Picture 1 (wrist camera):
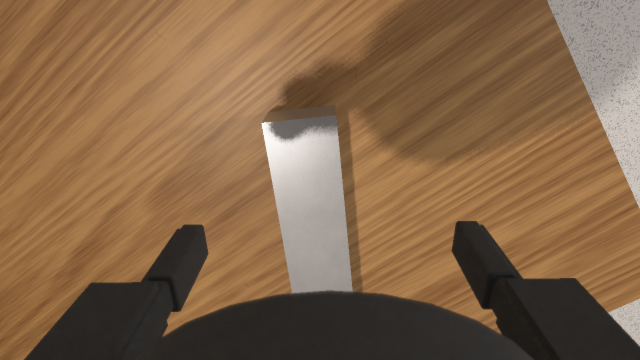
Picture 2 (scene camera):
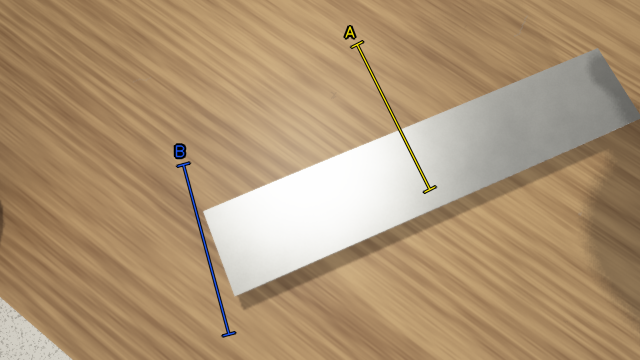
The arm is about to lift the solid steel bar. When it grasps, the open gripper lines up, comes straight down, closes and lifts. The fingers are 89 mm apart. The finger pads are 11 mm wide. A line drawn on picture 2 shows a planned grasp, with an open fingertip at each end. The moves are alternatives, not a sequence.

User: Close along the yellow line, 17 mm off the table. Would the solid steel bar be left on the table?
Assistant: Yes.

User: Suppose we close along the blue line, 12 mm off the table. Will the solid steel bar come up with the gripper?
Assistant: No.
